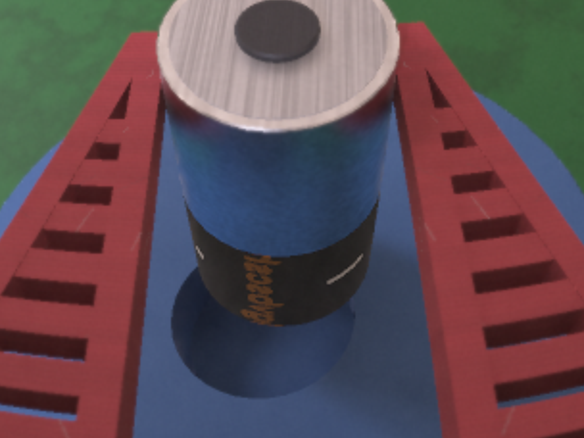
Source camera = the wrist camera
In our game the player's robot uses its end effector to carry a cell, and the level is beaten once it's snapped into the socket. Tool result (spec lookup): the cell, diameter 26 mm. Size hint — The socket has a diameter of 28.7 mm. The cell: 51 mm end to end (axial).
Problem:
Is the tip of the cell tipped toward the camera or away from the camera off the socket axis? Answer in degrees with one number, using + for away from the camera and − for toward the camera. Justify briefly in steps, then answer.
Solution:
Tip at (283, 253)
50 mm back along its center line: (277, 34)
If it were straight, that would be at (224, 59)
The difference has a component of 9.8 px away from the camera
At about 7.1 px/mm, that's 9.8 / 7.1 = 1.4 mm
Its upper end leans asin(1.4 / 50) = 2° that way, so its tip points toward the camera
=> -2

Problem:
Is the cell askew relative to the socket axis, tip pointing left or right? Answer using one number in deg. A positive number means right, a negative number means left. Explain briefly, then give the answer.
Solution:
Tip at (283, 253)
50 mm back along its center line: (277, 34)
If it were straight, that would be at (224, 59)
The difference has a component of 59.6 px right
At about 9.48 px/mm, that's 59.6 / 9.48 = 6.3 mm
Its upper end leans asin(6.3 / 50) = 7° that way, so its tip points left
=> -7

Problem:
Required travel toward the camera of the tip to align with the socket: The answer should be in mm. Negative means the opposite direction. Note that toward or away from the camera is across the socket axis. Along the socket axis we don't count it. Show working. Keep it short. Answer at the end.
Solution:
Tip at (283, 253), socket at (261, 315)
Gap along the axis ≈ 7.8 mm
Pushed straight in, it lands at (289, 271)
Its miss has a component of 33.2 px away from the camera
Scale that way ≈ 5.48 px/mm
Offset = 33.2 / 5.48 = 6.1 mm
=> 6.1

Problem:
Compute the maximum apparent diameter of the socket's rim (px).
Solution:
184 px

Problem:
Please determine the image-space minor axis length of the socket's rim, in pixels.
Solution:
158 px

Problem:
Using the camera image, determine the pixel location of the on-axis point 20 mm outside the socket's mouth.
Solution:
(240, 269)

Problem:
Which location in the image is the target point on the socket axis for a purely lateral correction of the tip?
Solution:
(254, 299)

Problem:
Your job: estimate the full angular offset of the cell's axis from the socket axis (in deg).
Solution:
7°
